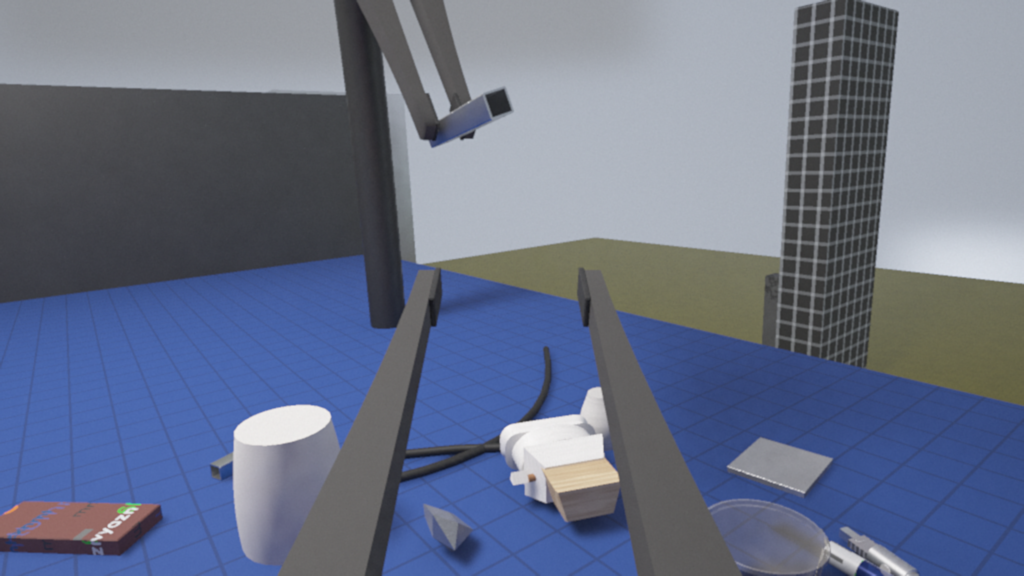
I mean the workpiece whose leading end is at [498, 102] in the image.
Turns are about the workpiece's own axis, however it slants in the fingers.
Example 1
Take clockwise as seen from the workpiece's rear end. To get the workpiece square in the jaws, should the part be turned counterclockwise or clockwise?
counterclockwise

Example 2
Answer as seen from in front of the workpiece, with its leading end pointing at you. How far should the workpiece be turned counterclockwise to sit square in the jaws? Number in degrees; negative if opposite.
-16

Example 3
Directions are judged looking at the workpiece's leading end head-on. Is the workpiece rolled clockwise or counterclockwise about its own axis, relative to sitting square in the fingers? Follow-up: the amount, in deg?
counterclockwise, 16°
